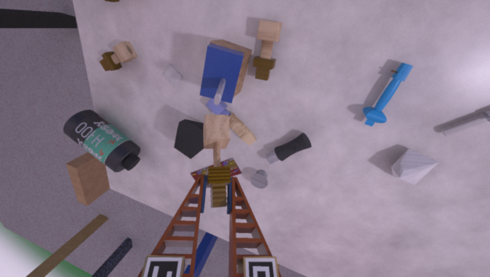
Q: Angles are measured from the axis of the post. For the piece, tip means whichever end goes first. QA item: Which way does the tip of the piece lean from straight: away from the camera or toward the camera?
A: The tip leans 35° toward the camera.

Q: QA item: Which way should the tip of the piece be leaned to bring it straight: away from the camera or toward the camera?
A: The tip should be leaned 35° away from the camera.

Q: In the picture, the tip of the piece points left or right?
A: left

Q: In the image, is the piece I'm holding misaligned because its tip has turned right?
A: No

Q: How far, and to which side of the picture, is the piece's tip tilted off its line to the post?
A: 17° to the left

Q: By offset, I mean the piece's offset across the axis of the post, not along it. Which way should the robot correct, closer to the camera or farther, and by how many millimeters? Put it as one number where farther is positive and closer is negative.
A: -1.7 mm

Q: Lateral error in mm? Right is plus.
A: 3.6 mm

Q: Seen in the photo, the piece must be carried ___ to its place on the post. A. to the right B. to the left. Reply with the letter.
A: B
